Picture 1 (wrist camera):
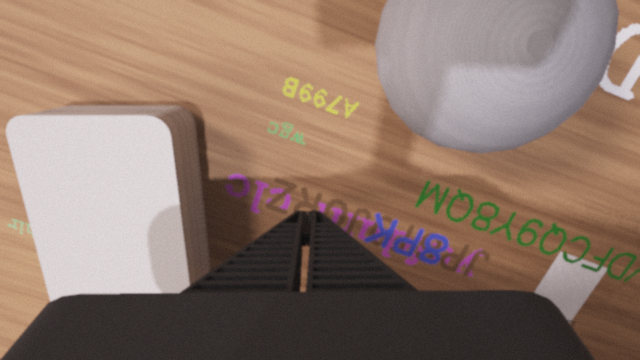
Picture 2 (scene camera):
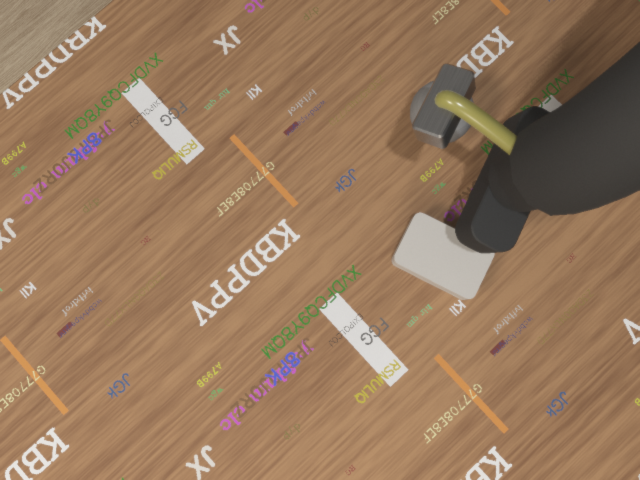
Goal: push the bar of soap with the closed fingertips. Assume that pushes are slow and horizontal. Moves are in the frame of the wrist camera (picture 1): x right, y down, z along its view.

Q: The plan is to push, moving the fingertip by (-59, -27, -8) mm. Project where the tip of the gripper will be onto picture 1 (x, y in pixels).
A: (151, 148)

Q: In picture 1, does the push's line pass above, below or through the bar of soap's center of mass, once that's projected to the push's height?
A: Above it

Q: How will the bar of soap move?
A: It slides, and turns counterclockwise by about 30° (seen from above).
